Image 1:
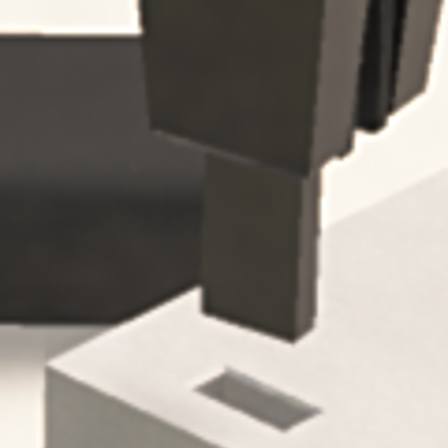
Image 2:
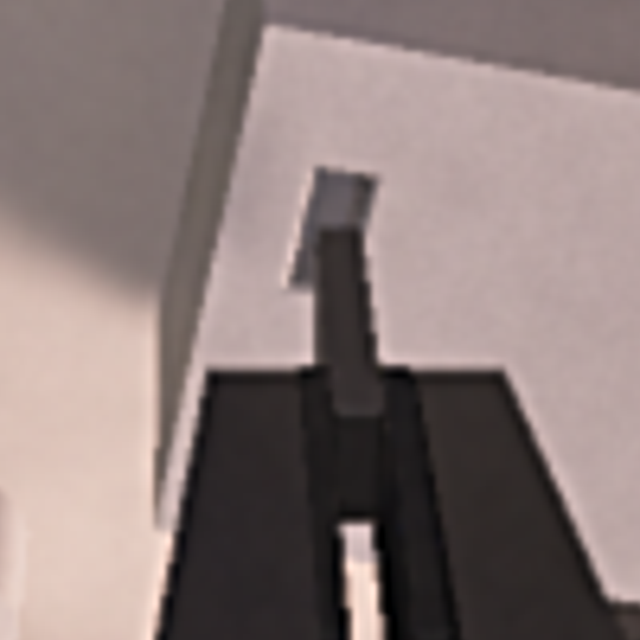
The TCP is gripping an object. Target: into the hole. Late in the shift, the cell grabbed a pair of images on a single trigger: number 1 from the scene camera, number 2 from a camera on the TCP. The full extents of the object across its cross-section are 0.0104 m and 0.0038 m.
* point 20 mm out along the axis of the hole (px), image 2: x=343, y=359
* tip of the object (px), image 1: x=257, y=325
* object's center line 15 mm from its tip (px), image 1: x=263, y=181
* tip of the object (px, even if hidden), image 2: x=336, y=278

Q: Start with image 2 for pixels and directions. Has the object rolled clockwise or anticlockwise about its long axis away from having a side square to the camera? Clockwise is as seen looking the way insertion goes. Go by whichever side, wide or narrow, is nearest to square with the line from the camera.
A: clockwise
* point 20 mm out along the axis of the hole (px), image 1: x=261, y=207
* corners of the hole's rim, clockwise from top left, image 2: x=316, y=169, x=374, y=178, x=344, y=294, x=287, y=285
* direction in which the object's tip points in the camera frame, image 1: [0.00, 0.94, 0.34]
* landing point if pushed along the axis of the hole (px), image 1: x=253, y=397
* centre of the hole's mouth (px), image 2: x=330, y=232
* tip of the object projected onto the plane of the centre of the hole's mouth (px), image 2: x=332, y=233
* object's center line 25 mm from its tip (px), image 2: x=354, y=452
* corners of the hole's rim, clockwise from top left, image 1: x=188, y=385, x=223, y=367, x=317, y=410, x=282, y=428
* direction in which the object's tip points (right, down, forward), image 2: [0.00, -0.55, 0.84]
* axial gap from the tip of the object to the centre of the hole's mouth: 7.6 mm
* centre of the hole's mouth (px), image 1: x=253, y=398
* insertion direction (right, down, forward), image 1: [0.00, 0.94, 0.34]
